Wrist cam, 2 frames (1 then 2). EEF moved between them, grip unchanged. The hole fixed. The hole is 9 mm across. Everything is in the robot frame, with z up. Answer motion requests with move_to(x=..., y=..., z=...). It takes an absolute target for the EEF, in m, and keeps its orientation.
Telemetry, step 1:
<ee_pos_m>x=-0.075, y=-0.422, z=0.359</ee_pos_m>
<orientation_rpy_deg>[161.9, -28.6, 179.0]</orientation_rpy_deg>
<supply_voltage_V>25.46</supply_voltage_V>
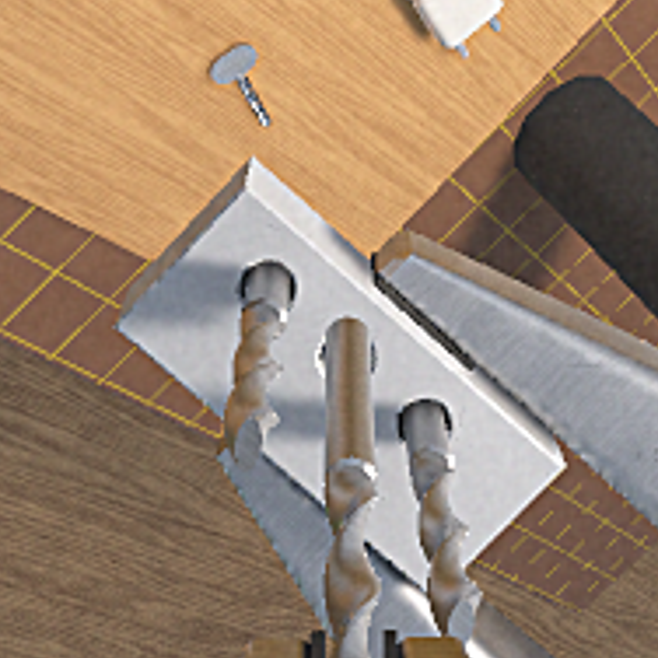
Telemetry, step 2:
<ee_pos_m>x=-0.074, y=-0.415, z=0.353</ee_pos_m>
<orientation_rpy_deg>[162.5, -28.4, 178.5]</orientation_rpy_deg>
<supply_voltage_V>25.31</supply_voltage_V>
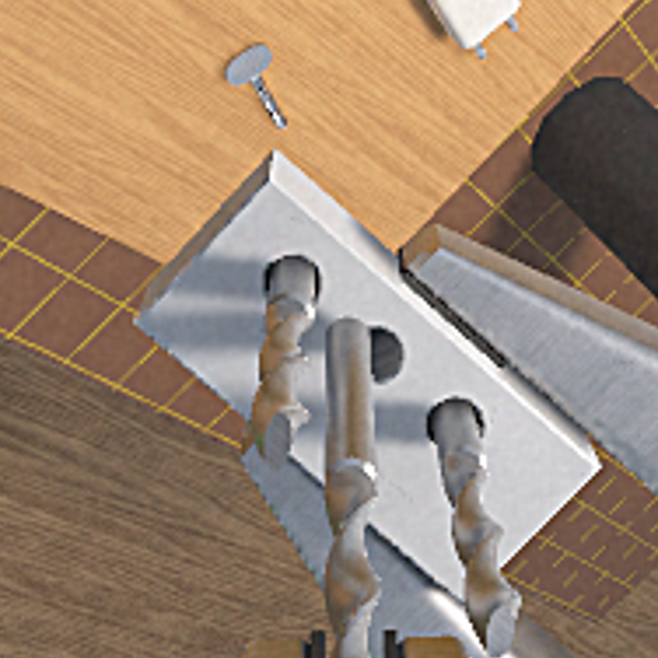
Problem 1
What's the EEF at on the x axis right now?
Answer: -0.074
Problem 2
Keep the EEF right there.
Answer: move_to(x=-0.074, y=-0.415, z=0.353)
